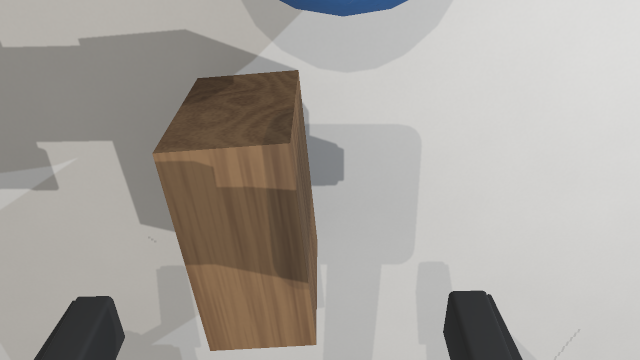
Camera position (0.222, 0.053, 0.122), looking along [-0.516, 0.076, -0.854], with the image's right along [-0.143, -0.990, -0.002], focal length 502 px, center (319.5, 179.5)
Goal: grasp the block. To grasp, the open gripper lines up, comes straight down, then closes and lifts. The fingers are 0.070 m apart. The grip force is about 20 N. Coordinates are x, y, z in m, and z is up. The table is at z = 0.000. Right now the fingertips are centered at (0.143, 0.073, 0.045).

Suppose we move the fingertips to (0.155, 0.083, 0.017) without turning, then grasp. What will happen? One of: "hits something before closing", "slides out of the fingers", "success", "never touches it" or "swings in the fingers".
success

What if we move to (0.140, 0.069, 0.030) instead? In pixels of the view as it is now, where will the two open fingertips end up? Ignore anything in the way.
(158, 276) and (445, 272)

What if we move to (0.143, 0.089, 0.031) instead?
(76, 278) and (364, 274)

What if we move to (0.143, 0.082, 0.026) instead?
(111, 263) and (392, 258)

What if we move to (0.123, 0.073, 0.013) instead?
(182, 280) and (422, 276)
